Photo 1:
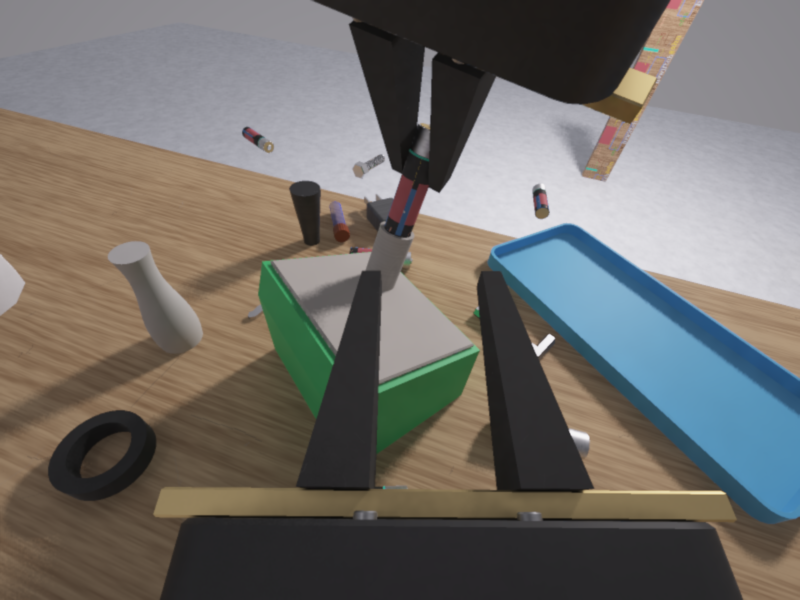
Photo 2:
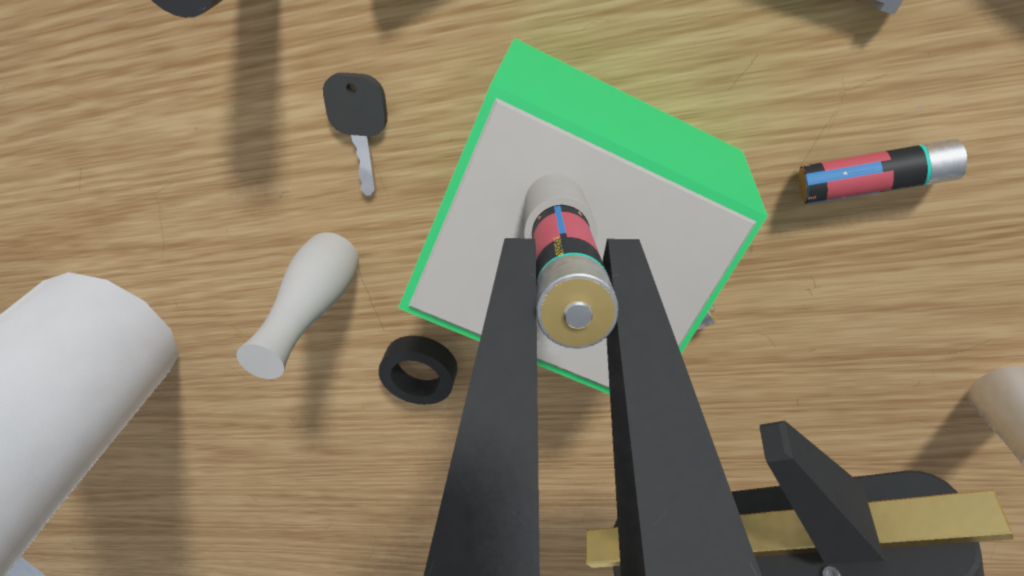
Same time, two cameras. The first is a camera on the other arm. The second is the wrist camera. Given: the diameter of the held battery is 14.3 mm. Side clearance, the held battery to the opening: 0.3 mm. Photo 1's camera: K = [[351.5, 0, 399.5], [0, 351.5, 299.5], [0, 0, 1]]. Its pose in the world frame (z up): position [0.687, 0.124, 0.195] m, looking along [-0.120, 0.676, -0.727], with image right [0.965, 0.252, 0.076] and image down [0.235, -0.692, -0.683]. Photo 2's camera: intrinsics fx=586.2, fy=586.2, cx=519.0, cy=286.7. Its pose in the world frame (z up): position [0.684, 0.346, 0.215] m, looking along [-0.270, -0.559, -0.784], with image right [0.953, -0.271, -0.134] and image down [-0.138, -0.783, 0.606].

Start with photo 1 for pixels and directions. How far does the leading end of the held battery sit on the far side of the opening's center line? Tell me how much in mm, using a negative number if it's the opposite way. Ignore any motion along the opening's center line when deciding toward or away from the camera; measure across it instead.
0
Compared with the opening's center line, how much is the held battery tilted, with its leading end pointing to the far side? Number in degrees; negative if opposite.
0
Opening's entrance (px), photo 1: (397, 230)
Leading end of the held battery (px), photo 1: (397, 229)
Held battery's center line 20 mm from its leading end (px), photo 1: (410, 193)
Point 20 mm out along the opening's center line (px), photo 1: (410, 193)
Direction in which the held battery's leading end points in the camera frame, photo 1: [-0.32, 0.77, 0.55]
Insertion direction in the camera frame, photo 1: [-0.32, 0.77, 0.55]
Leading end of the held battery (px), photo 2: (560, 233)
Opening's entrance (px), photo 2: (560, 233)
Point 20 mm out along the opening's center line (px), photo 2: (566, 258)
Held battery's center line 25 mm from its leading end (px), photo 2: (567, 265)
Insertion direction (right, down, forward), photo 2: [0.01, -0.36, 0.93]
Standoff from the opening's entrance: 0 mm
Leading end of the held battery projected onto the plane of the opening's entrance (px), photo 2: (560, 232)
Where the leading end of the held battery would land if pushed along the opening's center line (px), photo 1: (397, 230)
